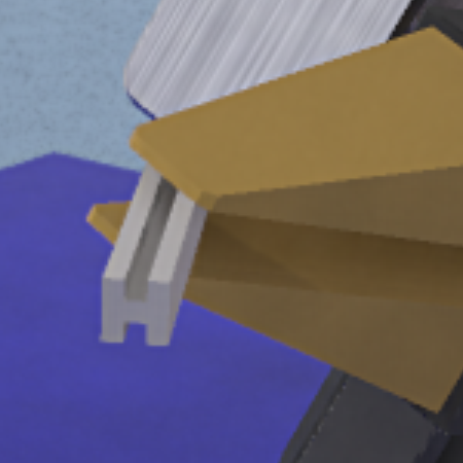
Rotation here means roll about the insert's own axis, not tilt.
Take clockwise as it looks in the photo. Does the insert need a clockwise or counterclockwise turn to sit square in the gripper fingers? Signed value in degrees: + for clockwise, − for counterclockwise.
26
